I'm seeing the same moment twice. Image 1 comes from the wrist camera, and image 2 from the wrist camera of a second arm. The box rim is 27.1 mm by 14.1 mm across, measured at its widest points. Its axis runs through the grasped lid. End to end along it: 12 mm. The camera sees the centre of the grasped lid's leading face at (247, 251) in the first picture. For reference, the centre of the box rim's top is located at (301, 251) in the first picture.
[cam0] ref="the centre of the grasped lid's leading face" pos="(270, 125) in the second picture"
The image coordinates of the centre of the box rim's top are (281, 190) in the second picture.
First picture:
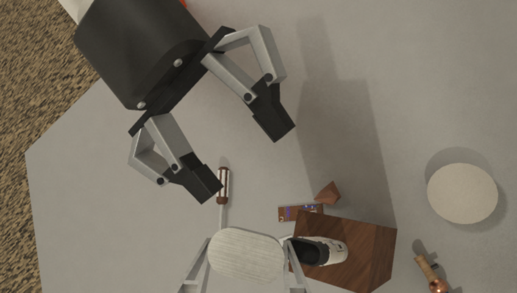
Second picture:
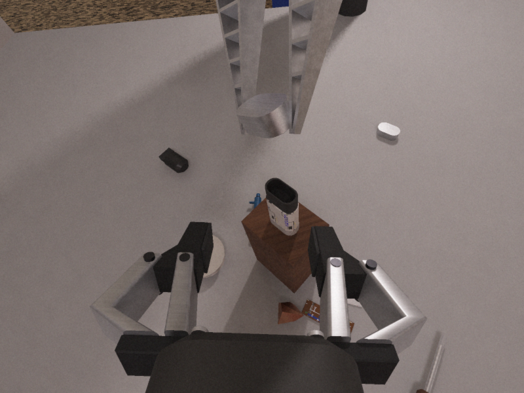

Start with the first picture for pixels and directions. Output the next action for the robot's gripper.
Swing the grasped lid's rear end 7.3° up in the image and 26.6° away from the camera, pivoting on its leading end. Roll it 2.2° counterclockwise, as seen from its rear end. Shift the grasped lid 0.0021 m down in the image and 0.0014 m away from the camera. Then slide it straight on.

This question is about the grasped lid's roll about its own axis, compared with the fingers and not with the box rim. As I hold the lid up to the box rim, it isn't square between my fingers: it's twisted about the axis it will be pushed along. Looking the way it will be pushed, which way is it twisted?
Clockwise

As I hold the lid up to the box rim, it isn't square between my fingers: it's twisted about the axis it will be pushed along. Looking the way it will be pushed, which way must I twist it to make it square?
Counterclockwise
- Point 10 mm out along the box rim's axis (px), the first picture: (295, 252)
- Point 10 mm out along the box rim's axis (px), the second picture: (280, 183)
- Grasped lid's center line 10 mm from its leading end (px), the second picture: (261, 108)
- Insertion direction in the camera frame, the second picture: [0.11, 0.50, 0.86]
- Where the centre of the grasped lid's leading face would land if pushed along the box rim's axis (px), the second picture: (278, 192)
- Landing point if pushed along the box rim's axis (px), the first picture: (303, 248)

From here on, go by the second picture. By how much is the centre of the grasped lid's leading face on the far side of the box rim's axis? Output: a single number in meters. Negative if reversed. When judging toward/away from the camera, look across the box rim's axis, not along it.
-0.0011

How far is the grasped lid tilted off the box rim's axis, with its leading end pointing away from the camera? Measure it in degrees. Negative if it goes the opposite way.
-20.2

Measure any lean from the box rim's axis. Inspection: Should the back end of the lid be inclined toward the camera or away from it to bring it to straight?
The back end should be inclined 20.2° toward the camera.
